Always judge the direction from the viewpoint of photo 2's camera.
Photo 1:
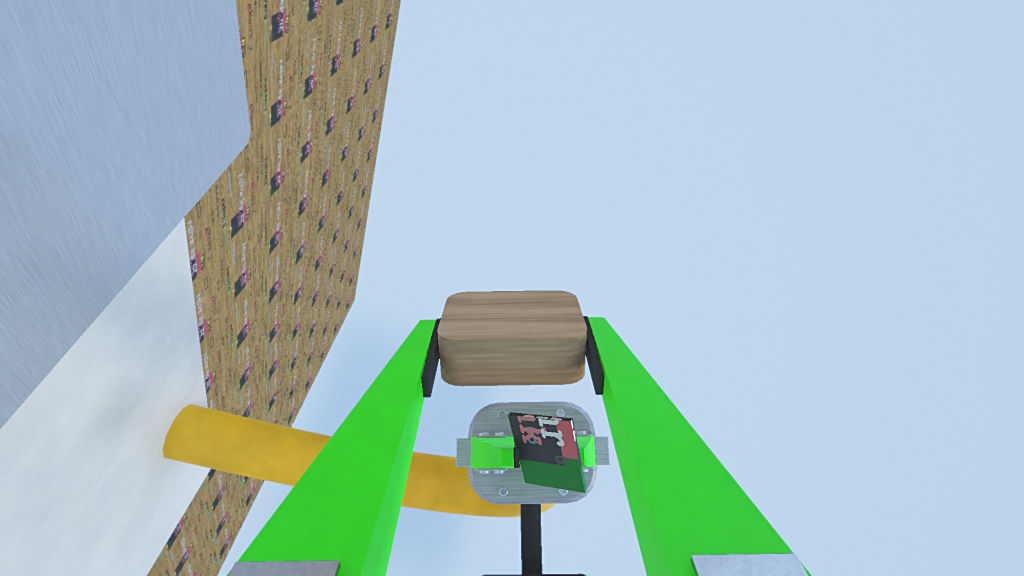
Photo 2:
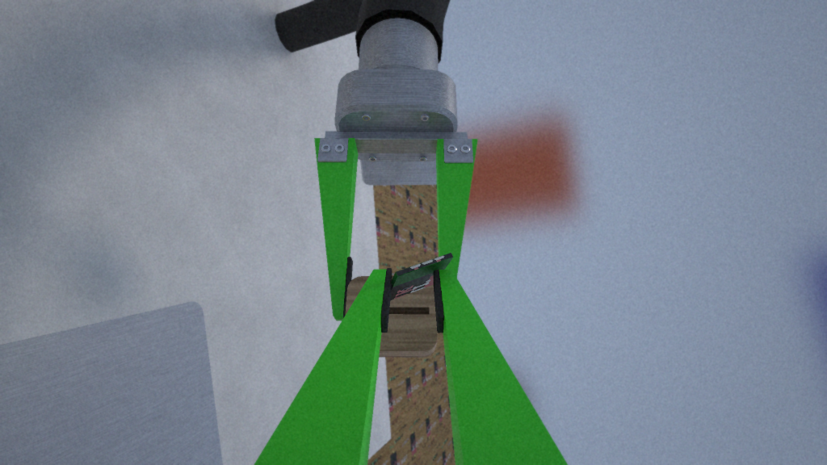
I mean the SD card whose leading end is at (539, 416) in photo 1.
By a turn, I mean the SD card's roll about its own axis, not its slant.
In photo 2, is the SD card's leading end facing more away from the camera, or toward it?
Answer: away
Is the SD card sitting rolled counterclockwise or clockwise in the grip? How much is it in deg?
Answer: counterclockwise, 24°
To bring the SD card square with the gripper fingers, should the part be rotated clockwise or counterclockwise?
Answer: clockwise
